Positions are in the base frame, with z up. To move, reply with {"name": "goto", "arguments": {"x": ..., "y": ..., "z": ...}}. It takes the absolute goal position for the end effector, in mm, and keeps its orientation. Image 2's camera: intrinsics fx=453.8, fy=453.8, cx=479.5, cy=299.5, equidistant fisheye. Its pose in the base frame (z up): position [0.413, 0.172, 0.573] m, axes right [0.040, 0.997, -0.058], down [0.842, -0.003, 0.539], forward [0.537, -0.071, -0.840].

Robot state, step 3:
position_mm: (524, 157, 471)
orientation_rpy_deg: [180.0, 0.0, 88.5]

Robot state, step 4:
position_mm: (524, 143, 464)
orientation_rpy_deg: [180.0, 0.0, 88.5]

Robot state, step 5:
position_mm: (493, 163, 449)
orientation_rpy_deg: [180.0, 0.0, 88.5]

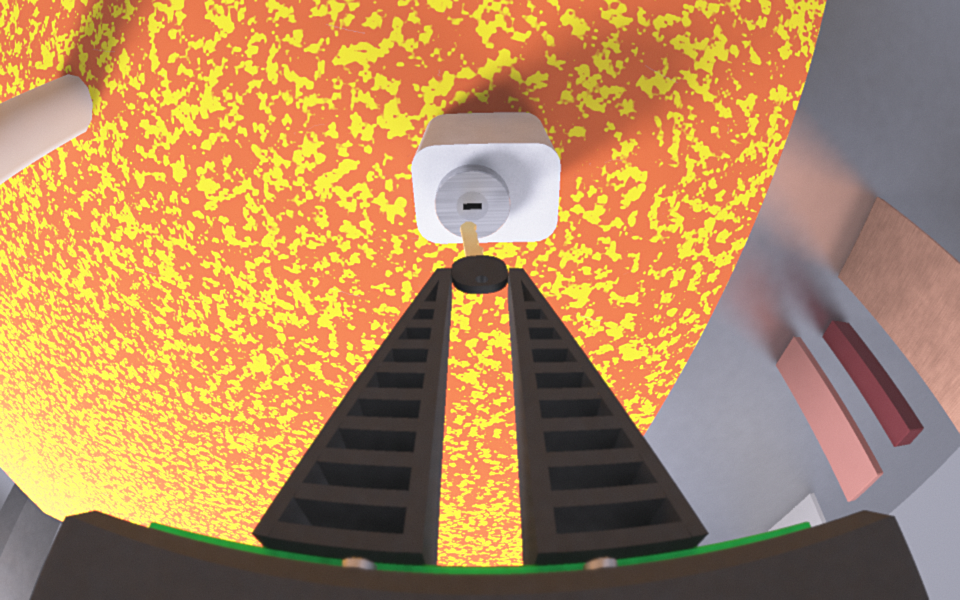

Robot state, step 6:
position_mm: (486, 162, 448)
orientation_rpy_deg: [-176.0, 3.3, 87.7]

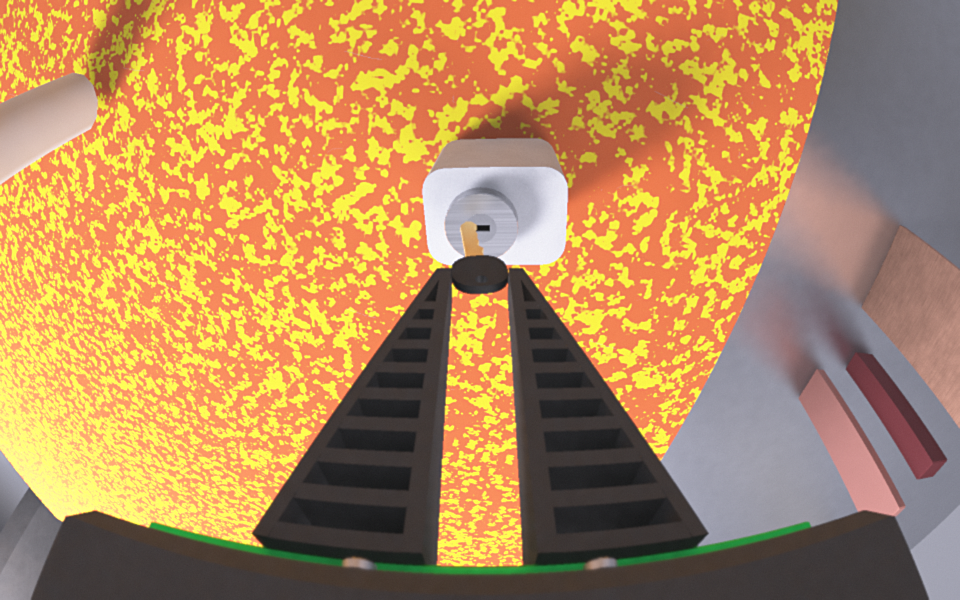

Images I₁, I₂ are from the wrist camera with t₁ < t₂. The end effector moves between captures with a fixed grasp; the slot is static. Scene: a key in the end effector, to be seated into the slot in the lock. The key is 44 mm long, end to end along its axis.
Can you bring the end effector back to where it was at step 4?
{"name": "goto", "arguments": {"x": 524, "y": 143, "z": 464}}

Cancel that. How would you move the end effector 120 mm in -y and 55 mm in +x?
{"name": "goto", "arguments": {"x": 541, "y": 42, "z": 448}}

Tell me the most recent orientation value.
[-176.0, 3.3, 87.7]
